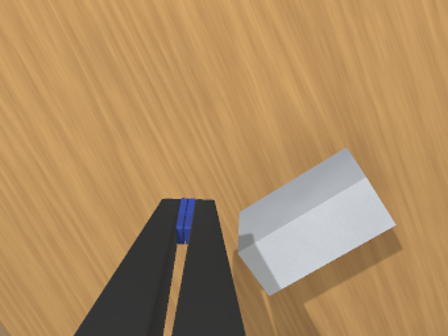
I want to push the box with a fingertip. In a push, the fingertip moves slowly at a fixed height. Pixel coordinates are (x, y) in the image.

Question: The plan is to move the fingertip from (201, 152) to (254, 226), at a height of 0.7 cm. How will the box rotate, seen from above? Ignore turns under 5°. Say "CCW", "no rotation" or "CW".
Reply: CCW
